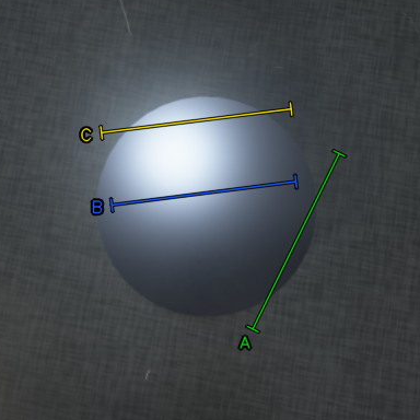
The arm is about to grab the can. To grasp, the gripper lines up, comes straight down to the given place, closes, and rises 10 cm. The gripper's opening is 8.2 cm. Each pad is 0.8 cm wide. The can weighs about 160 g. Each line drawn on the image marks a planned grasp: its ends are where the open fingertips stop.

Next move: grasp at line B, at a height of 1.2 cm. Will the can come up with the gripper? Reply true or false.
false
